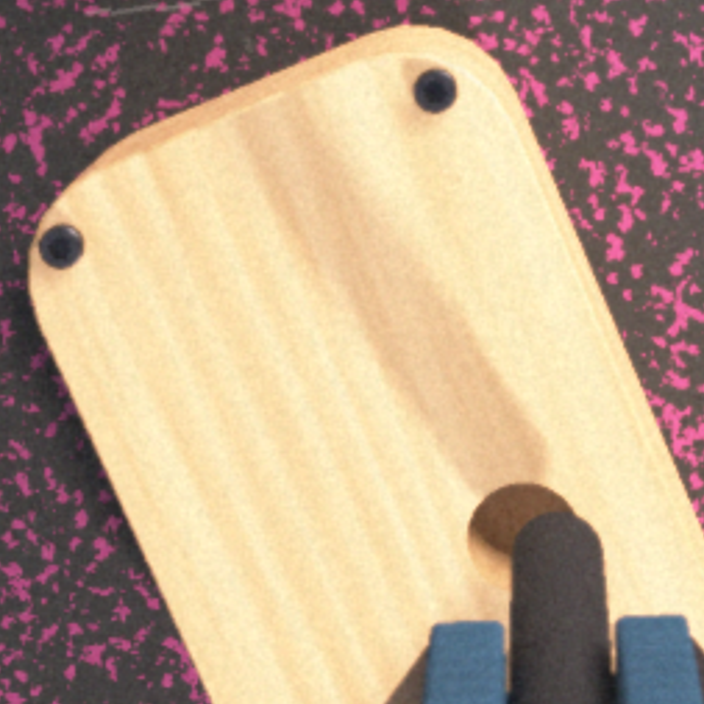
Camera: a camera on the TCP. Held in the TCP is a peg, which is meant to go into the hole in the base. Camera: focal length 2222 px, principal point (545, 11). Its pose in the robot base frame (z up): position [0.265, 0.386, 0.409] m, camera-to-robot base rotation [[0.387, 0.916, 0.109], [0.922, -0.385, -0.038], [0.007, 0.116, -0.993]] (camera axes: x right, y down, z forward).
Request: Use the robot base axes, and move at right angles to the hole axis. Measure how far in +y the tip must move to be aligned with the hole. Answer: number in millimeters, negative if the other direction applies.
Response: -3.0

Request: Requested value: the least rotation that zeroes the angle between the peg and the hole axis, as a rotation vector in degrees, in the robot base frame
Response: [0, 0, 0]

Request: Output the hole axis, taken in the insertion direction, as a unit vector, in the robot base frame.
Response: [0.00, 0.00, -1.00]
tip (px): (557, 556)
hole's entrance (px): (524, 538)
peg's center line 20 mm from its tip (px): (559, 639)
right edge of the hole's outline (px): (581, 537)

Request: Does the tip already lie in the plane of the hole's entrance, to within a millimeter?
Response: no
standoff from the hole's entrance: 5.0 mm
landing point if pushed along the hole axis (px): (556, 537)
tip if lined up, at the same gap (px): (523, 556)
